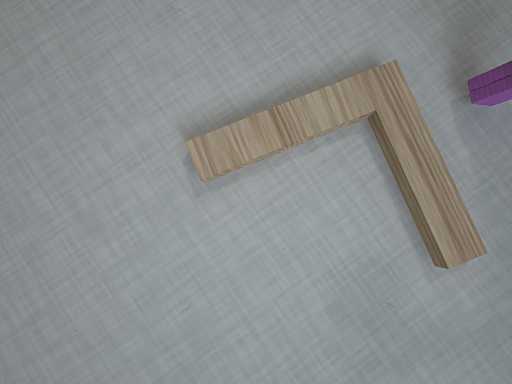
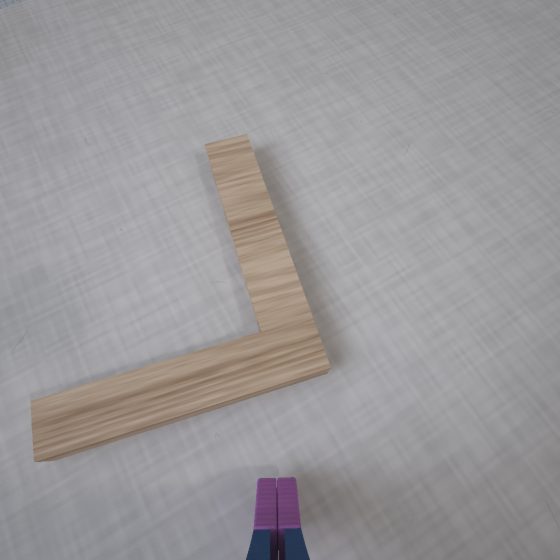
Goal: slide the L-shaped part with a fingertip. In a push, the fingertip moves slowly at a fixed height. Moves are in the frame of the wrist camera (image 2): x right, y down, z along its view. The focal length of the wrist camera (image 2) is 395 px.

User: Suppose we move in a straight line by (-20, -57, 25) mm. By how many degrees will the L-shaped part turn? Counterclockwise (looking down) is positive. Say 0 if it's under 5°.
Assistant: 0

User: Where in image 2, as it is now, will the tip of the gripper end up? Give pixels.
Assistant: (230, 338)

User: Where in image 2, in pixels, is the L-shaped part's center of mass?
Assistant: (221, 305)

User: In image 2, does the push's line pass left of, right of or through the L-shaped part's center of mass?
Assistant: Through it

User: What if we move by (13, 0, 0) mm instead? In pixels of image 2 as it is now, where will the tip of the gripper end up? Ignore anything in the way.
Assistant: (313, 504)

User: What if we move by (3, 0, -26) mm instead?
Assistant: (285, 552)

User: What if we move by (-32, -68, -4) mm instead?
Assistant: (187, 321)

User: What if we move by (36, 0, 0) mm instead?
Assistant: (374, 504)
